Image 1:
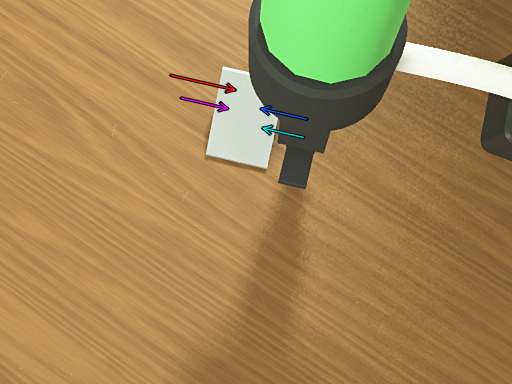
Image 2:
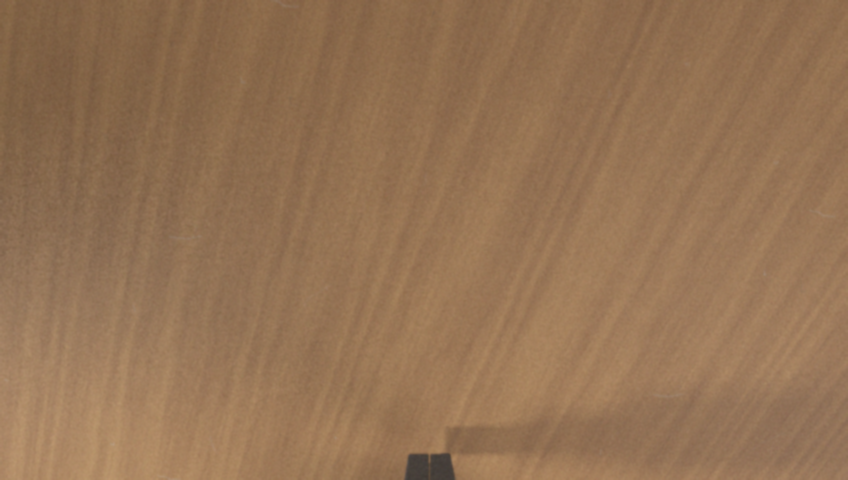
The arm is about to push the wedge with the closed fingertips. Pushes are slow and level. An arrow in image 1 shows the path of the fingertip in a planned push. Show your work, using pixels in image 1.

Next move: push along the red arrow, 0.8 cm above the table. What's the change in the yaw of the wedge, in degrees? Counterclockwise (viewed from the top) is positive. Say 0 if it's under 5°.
Center of mass: [247, 111]
Path: [170, 75] to [234, 89]
Looking along the push, its line passes 1.4 cm left of the center of mass.
Pushing on the left turns it clockwise.
Answer: -7
